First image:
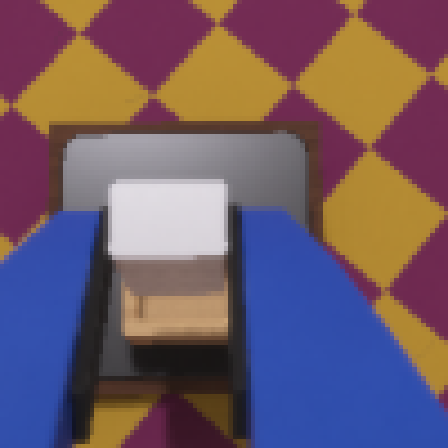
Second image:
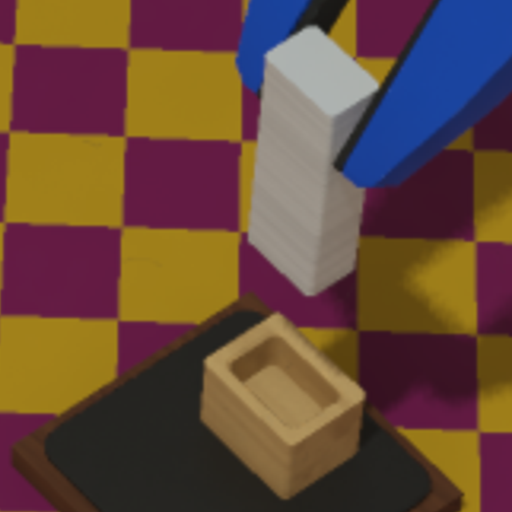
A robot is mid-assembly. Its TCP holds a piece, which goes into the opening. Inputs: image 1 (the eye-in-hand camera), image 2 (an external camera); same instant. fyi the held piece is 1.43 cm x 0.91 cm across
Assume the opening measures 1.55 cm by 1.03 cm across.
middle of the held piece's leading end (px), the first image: (177, 263)
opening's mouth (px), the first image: (184, 289)
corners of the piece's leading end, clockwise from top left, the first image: (129, 233), (225, 231), (226, 294), (128, 295)
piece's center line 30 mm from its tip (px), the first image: (170, 231)
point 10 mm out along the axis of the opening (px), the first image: (182, 281)
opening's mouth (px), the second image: (284, 378)
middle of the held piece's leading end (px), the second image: (300, 252)
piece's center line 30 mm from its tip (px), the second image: (317, 115)
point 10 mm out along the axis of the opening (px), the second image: (289, 337)
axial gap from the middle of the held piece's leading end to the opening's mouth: 30.5 mm
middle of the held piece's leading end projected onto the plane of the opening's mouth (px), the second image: (286, 379)
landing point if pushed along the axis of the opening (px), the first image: (182, 289)
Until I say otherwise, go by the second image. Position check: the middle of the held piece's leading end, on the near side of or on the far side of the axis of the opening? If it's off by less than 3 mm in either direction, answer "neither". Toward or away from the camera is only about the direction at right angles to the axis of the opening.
neither
